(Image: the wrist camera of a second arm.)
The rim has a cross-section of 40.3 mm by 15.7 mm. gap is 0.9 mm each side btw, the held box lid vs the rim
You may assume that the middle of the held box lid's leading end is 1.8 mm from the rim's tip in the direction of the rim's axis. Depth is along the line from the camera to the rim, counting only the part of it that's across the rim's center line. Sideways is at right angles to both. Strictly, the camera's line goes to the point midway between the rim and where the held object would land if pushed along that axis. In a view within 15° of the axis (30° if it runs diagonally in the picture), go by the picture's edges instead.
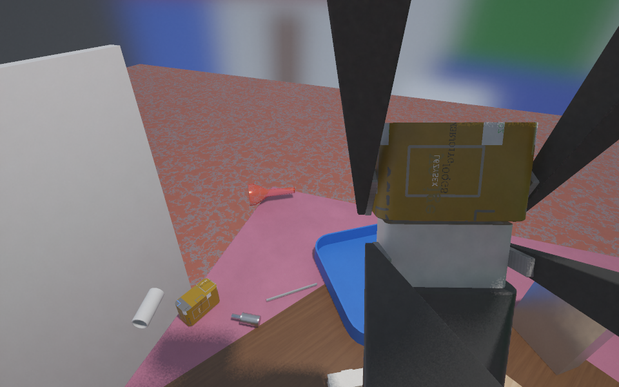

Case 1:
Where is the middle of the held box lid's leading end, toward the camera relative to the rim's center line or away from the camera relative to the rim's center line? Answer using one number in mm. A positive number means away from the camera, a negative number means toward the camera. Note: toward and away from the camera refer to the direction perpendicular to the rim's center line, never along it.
0
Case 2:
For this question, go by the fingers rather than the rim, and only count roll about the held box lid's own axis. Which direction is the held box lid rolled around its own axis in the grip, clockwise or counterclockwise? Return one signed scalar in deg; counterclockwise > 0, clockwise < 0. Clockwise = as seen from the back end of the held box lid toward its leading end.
0.0
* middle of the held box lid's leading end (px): [441, 212]
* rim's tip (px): [440, 218]
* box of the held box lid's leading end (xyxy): [367, 205, 533, 222]
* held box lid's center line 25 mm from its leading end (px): [447, 137]
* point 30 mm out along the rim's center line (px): [447, 127]
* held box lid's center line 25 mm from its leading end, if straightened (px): [447, 137]
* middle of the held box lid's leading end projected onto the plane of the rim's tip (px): [440, 218]
